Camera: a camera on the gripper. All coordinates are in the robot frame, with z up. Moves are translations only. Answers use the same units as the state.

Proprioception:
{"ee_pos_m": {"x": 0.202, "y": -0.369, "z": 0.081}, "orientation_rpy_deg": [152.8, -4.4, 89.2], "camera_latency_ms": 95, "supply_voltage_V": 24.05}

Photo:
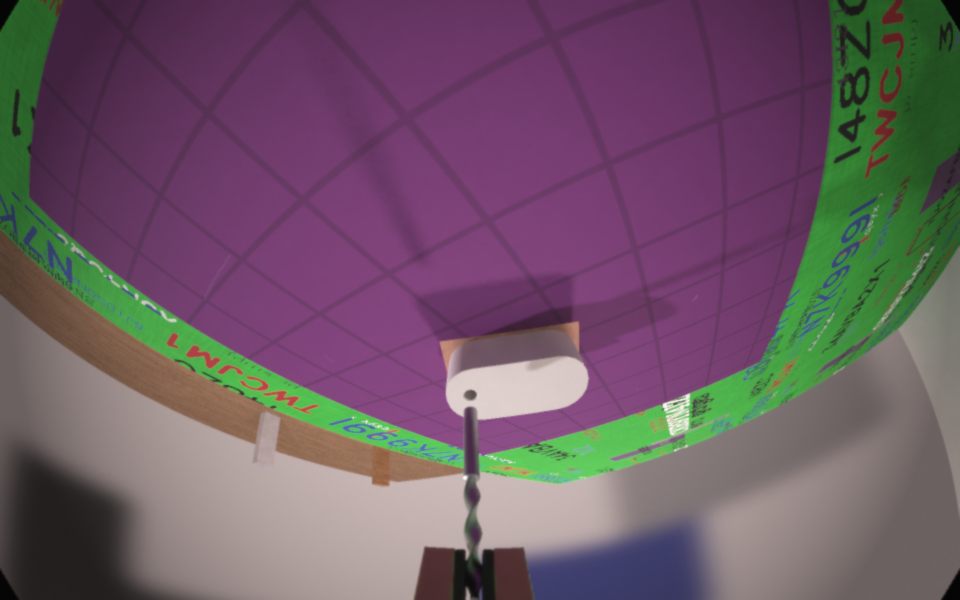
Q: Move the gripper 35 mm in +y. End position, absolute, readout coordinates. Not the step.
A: {"x": 0.202, "y": -0.334, "z": 0.081}
